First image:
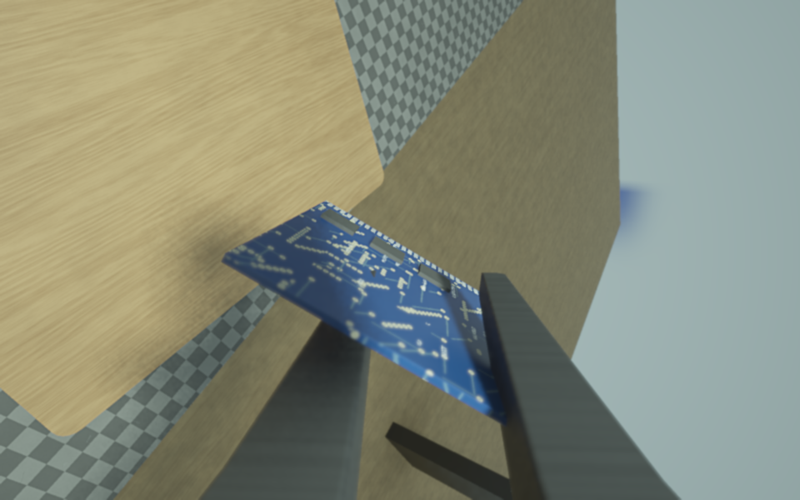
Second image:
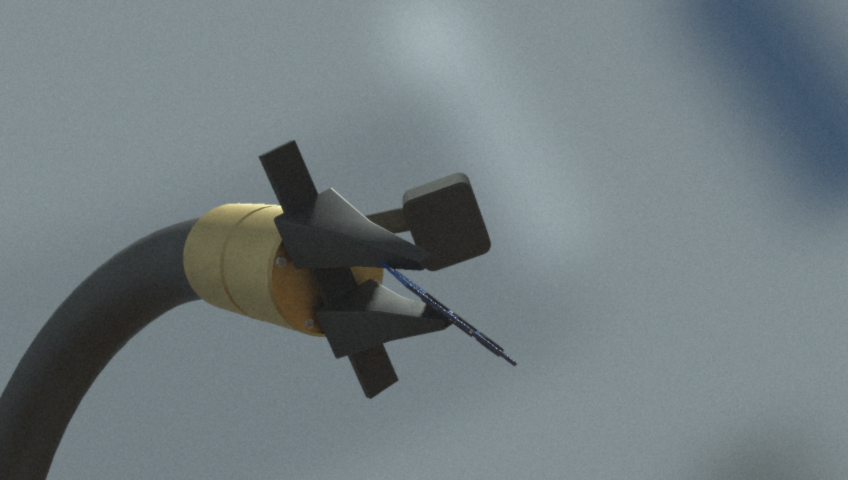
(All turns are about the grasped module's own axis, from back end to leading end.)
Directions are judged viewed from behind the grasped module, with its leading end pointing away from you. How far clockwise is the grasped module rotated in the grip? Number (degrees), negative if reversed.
30
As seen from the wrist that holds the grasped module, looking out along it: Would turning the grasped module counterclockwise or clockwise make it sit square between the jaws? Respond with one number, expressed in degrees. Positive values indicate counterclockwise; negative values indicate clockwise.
30
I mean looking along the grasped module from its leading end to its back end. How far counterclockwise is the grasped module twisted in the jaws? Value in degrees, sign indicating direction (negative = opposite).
30
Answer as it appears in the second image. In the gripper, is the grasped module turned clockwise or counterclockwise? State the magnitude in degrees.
30° counterclockwise
